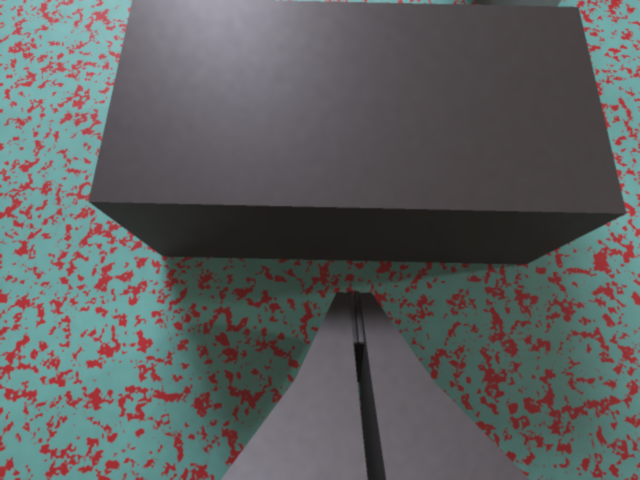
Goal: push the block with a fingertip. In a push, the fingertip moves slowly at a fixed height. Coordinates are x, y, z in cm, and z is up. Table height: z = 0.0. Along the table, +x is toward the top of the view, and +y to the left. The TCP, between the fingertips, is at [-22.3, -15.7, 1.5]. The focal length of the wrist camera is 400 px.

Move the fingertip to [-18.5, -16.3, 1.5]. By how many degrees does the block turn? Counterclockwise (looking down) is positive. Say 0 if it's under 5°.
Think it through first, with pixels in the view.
The push goes from [352, 310] to [369, 194].
In the view, it goes mostly up.
The center of mass is at [349, 144]. Projected to the push's height, it's at [347, 157].
The push's line passes right of the center of mass.
Pushing up, right of the center of mass, turns it counterclockwise.
Answer: 10

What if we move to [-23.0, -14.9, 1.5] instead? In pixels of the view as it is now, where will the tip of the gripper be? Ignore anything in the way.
[324, 336]

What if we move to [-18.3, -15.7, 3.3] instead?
[353, 160]

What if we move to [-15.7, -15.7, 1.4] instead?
[346, 122]

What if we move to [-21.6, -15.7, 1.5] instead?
[351, 286]
